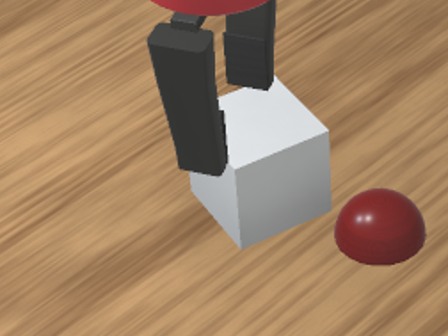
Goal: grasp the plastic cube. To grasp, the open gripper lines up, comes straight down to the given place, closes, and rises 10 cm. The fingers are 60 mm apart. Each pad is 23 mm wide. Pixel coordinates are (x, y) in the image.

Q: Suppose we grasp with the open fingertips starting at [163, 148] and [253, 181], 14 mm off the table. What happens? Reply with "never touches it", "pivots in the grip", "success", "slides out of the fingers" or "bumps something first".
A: bumps something first
